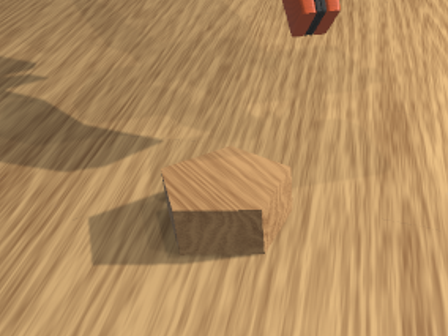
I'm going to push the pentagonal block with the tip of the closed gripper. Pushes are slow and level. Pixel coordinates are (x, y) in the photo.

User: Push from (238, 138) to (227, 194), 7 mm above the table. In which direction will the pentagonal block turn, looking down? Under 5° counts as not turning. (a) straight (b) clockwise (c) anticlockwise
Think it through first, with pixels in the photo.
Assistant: In the photo, it goes mostly down.
The center of mass is at (226, 200).
The push's line passes through the center of mass.
Pushing down, through the center of mass, slides it with almost no turn.
Answer: a
